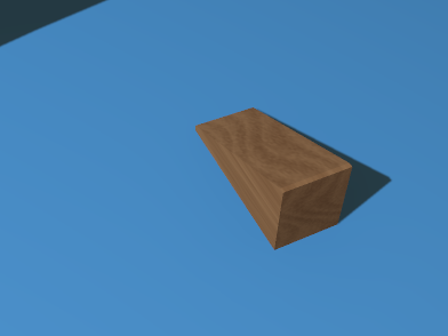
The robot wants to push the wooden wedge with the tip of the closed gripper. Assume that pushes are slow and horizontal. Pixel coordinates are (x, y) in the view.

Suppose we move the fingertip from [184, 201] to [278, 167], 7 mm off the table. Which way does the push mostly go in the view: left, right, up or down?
right

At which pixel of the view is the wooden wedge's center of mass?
[276, 172]

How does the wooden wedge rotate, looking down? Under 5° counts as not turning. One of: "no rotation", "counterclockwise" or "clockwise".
clockwise
